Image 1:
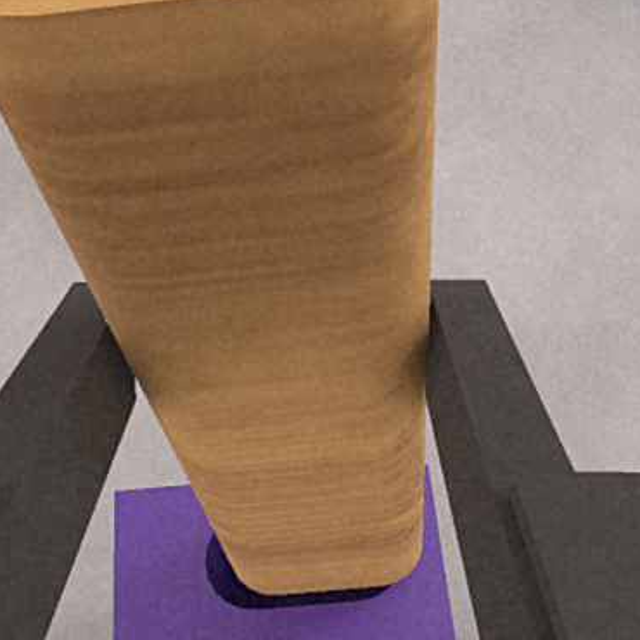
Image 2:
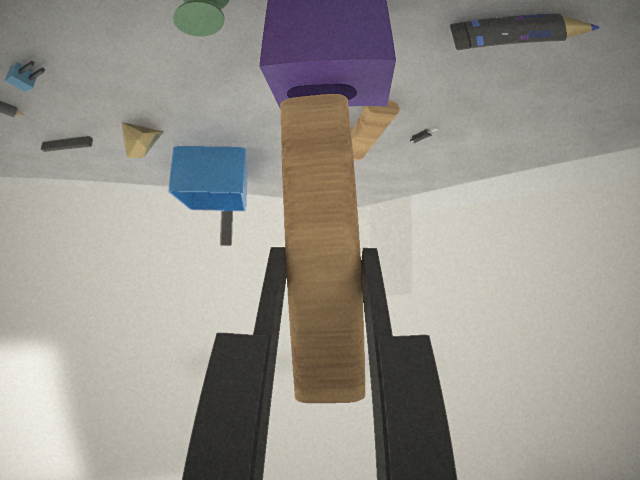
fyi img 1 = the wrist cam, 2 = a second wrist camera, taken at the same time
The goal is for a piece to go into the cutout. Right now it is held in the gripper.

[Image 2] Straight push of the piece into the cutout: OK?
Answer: Not yet. Swing the piece's tail end 3.6 degrees to the left, pivoting on its leading end. Move the piece 3.6 mm to the right and 0.5 mm nearer to the camera. Then push it straight in.

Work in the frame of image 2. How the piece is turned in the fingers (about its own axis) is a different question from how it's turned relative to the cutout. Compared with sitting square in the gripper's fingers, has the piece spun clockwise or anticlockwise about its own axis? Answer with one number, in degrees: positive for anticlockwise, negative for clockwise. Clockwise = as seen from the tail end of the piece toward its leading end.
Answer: 4.2
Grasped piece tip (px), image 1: (325, 543)
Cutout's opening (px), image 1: (303, 554)
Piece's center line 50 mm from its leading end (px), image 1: (298, 424)
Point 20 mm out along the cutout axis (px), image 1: (300, 518)
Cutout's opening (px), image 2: (321, 93)
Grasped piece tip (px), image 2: (313, 103)
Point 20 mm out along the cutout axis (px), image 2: (321, 132)
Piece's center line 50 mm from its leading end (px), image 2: (320, 211)
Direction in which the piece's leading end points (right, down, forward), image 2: [-0.05, -1.00, 0.08]
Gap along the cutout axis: 5.0 mm
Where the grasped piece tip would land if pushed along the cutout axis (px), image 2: (314, 94)
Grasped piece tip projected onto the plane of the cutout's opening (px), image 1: (325, 552)
